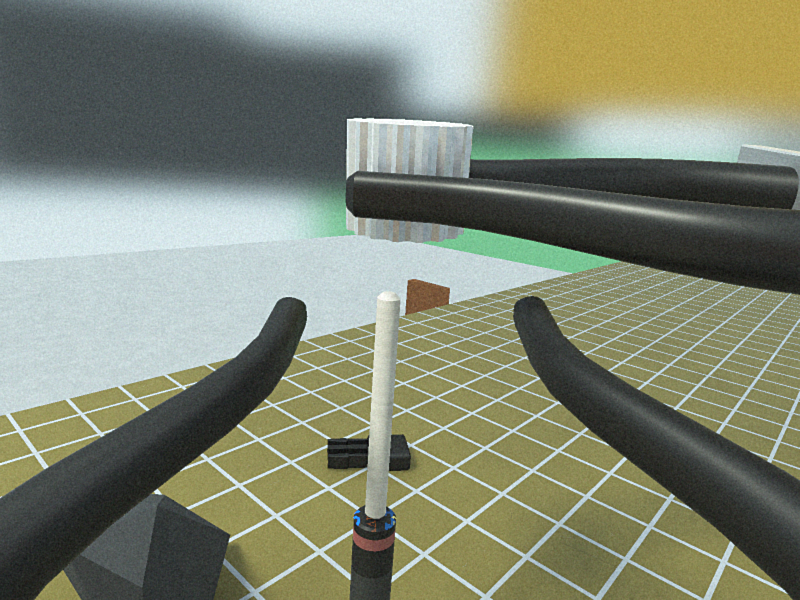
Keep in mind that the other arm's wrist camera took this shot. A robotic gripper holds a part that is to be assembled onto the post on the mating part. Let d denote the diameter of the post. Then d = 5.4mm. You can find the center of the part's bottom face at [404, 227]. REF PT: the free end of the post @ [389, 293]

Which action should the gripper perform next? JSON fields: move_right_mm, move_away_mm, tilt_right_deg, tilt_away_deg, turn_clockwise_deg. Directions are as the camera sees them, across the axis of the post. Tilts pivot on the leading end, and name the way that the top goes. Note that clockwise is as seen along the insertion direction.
{"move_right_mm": -2.6, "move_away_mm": -7.2, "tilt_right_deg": 1, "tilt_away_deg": 6, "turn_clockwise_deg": 0}
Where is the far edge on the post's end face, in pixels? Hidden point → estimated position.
[389, 291]
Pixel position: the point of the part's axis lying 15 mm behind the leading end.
[408, 163]
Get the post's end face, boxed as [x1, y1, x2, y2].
[382, 291, 395, 294]
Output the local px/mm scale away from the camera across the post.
1.1
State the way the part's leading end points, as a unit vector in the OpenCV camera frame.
[-0.05, 0.93, 0.36]
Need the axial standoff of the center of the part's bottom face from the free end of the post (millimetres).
14 mm
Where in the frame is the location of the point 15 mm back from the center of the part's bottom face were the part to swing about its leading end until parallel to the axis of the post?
[409, 162]
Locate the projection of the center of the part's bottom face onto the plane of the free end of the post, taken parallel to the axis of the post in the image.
[400, 286]
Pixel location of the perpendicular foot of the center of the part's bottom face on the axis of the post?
[393, 230]
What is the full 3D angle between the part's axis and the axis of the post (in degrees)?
6 degrees
